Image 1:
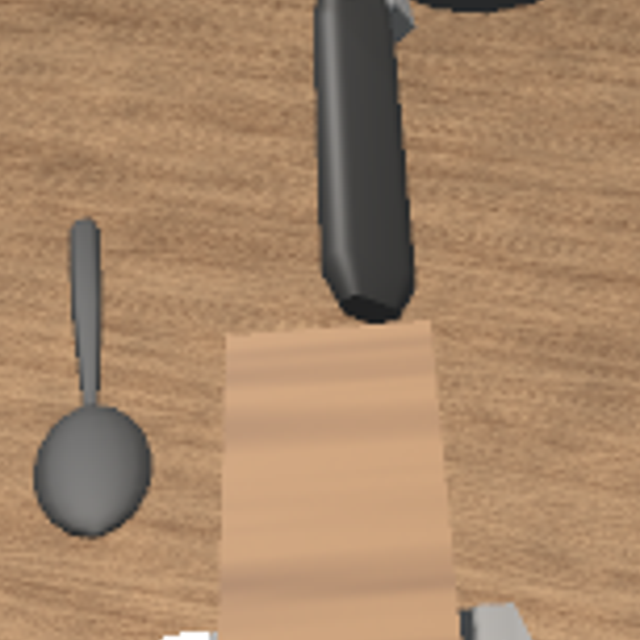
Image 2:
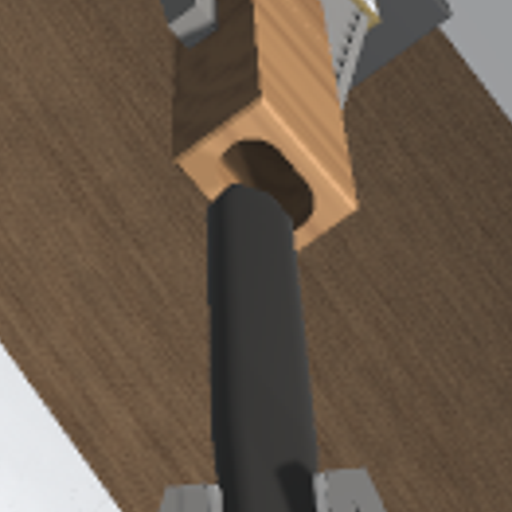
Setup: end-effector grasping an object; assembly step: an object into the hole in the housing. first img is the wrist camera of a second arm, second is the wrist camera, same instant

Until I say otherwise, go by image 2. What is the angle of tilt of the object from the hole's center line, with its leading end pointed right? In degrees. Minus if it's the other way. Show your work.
Leading end at (248, 199)
30 mm back along its center line: (261, 392)
If it were straight, that would be at (261, 392)
The difference has a component of 0.0 px left
At about 12.62 px/mm, that's 0.0 / 12.62 = 0.0 mm
Its tail end leans asin(0.0 / 30) = 0° that way
So: 0
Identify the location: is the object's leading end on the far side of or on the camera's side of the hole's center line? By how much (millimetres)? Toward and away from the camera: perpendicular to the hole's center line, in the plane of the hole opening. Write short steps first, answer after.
Image 2: leading end at (248, 199), hole at (265, 186)
Image 1: leading end at (370, 311), hole at (333, 377)
Let g be the gap along the axis, d the offset away from image 2's camera, and s the offset to the right in image 2
s ≈ -1.8 mm
In image 2 it looks 1.0 mm out along the axis: 0.49 g + 0.87 d + 0.01 s = 1.0
In image 1 it looks 4.9 mm out along the axis: 0.71 g - 0.43 d + 0.56 s = 4.9
Solving: g = 6.7 mm, d = -2.6 mm
So: Camera's side, 2.6 mm
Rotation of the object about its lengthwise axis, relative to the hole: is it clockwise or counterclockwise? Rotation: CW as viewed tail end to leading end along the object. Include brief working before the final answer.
Across its leading end, its midline runs from (223, 191) to (273, 207)
Matched to the hole, that would run from (231, 180) to (264, 218)
So it's rolled about 32° counterclockwise
So: Counterclockwise
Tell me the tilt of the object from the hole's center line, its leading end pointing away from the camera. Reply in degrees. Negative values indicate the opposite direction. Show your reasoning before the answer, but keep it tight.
If it were straight, the object would be seen about 29° from end-on
It's seen about 29° from end-on
Its tail end leans 29 - 29 = 0°
So: 0
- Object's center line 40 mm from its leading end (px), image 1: (352, 18)
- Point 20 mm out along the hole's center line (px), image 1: (327, 204)
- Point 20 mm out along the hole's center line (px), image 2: (275, 301)
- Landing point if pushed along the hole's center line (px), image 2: (246, 164)
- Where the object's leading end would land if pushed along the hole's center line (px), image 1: (374, 374)
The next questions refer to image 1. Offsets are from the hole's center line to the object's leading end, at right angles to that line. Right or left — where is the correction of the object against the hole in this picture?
Left
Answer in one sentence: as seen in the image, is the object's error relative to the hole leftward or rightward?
Its error is rightward.
